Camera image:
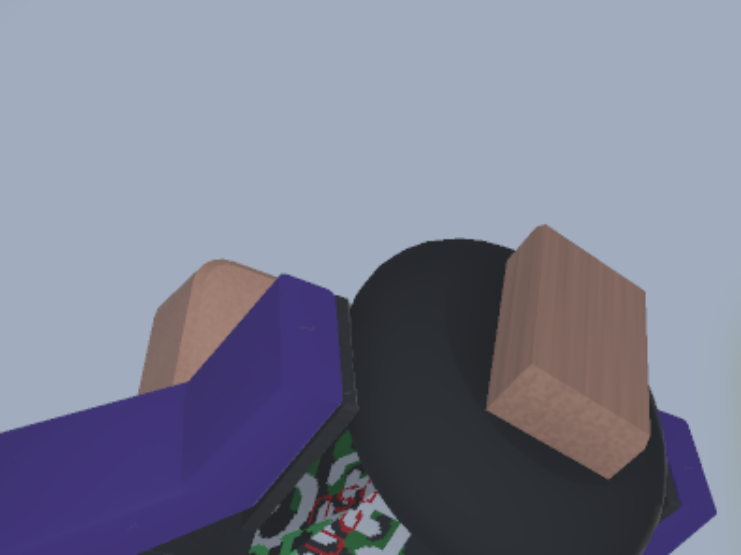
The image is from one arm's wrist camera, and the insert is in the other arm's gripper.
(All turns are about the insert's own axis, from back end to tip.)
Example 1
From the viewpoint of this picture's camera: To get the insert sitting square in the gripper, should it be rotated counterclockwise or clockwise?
counterclockwise
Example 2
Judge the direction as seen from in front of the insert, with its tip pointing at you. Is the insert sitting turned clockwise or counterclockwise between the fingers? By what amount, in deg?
16° clockwise
